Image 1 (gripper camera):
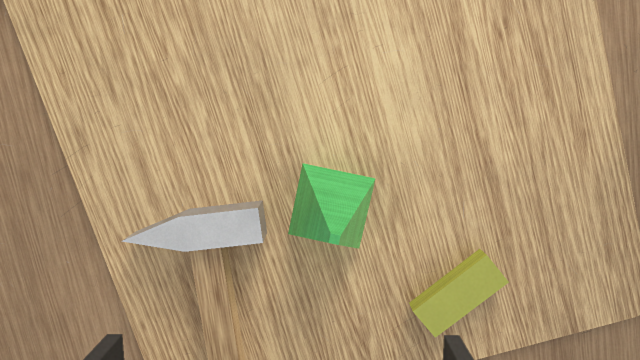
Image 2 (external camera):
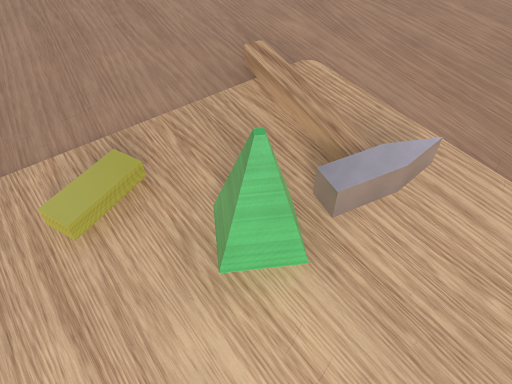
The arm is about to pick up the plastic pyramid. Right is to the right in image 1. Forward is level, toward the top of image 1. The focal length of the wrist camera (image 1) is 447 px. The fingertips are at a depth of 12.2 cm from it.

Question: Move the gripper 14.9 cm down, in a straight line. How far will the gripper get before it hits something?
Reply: About 13.7 cm

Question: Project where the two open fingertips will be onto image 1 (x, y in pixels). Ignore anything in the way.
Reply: (232, 216) and (375, 217)

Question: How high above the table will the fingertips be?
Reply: 0.9 cm
